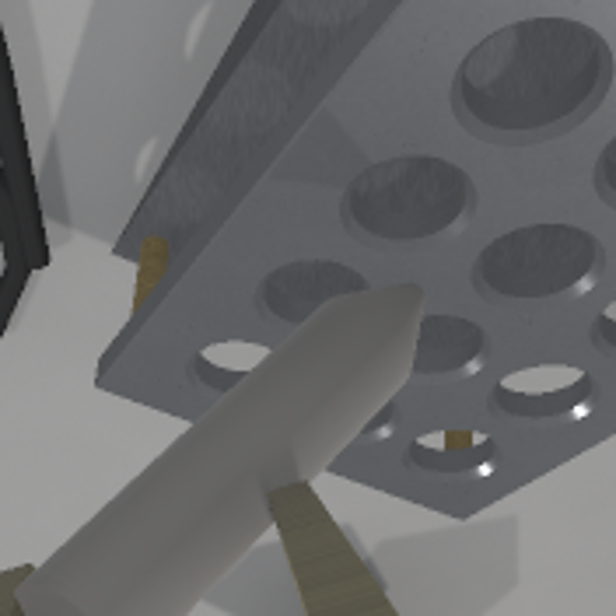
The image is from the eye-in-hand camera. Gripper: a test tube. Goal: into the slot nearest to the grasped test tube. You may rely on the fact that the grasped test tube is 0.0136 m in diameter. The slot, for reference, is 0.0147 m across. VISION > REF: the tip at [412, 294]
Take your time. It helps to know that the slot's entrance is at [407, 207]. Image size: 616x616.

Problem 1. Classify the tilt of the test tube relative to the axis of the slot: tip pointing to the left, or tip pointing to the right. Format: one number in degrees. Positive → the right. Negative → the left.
29
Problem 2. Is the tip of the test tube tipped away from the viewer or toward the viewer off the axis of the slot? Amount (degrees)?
away, 19°
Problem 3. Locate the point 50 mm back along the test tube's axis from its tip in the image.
[168, 537]
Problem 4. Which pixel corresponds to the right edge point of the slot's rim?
[466, 203]
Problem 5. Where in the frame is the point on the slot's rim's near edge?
[407, 163]
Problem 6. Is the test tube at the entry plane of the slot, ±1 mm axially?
no
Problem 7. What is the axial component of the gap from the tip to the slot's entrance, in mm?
13.6 mm
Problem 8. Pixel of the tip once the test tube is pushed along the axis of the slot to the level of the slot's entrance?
[413, 211]
